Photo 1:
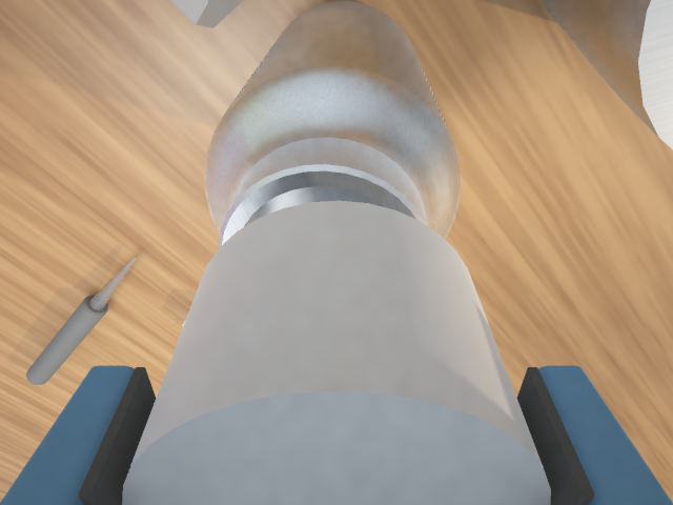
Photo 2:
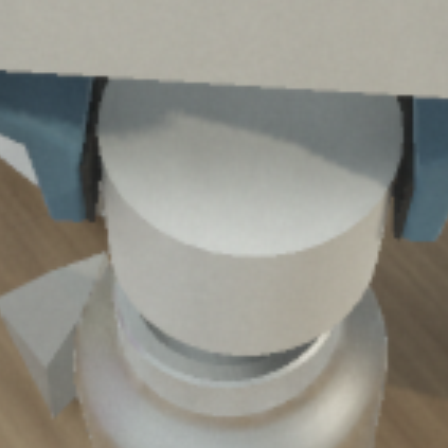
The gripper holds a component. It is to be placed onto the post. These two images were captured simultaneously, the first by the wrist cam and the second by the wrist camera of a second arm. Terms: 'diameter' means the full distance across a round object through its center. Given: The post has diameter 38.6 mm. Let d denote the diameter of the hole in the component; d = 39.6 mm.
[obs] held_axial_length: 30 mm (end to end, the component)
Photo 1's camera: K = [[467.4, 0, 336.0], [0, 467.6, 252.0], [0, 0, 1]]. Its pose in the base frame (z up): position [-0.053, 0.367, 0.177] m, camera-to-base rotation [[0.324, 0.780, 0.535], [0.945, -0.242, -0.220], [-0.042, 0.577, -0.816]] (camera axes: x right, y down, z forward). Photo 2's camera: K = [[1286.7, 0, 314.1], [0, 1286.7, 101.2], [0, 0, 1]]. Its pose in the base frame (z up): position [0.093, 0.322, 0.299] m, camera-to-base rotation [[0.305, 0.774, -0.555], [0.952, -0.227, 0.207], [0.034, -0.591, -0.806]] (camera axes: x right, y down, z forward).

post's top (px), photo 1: [324, 265]
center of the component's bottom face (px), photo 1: [336, 320]
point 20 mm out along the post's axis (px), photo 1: [315, 348]
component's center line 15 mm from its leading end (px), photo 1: [336, 402]
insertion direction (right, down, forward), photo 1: [0.04, -0.58, 0.82]
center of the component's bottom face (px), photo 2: [244, 232]
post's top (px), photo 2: [228, 277]
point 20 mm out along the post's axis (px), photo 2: [226, 214]
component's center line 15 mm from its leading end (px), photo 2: [248, 180]
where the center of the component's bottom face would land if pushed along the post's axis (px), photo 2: [245, 276]
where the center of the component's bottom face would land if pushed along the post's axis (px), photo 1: [339, 264]
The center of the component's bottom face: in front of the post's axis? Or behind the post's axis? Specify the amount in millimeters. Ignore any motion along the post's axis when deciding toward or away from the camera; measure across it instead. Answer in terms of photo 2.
0 mm
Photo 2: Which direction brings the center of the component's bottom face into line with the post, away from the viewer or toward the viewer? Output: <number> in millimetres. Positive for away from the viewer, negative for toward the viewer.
0
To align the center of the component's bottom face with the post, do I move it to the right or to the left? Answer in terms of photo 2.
left
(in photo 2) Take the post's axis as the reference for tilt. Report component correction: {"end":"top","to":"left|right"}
{"end":"top","to":"left"}
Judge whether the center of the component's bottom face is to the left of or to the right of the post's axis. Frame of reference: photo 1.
right
